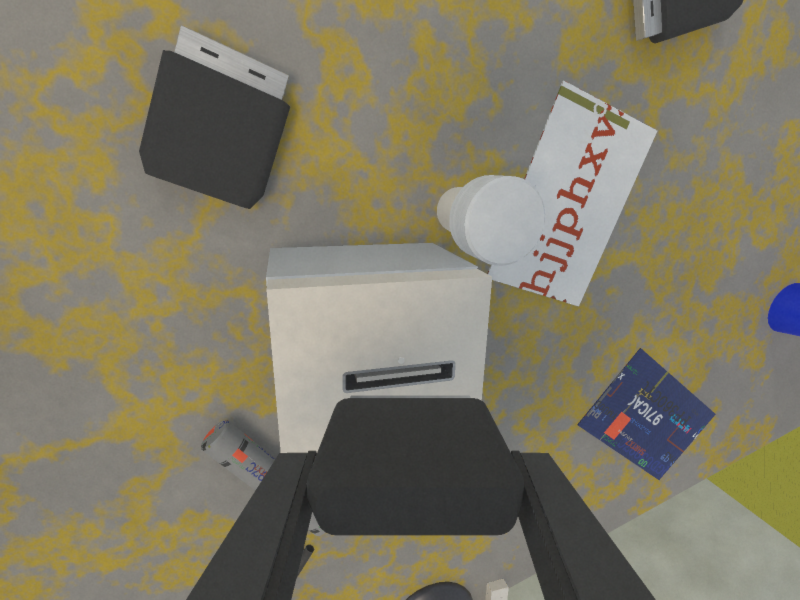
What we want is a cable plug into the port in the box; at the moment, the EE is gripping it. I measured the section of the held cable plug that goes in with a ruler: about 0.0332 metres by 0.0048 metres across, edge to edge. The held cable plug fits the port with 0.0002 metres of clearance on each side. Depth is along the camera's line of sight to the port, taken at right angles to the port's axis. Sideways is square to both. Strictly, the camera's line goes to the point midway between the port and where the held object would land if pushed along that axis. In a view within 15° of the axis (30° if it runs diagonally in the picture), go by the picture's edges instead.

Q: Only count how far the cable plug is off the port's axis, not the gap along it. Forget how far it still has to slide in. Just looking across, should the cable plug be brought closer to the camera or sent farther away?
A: closer
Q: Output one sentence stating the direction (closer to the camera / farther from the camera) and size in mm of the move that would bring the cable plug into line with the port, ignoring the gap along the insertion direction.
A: Move it 1.6 mm closer to the camera.
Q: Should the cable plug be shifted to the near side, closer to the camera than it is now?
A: Yes
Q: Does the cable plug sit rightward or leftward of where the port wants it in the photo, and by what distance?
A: Leftward, 1.4 mm
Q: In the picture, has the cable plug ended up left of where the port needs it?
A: Yes
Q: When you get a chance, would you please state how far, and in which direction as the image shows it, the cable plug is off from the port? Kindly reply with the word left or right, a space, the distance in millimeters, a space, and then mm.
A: left 1.4 mm
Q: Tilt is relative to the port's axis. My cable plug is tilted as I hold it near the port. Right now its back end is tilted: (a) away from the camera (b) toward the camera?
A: b
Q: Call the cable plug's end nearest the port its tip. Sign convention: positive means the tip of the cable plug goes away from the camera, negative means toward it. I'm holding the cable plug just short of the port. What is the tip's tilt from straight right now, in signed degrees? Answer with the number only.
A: 15.3
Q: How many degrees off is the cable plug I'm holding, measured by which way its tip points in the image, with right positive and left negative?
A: 9.2°
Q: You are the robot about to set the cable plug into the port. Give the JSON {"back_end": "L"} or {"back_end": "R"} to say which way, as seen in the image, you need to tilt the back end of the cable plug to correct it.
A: {"back_end": "R"}
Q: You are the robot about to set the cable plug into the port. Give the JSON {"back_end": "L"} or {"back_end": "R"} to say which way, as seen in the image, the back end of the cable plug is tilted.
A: {"back_end": "L"}
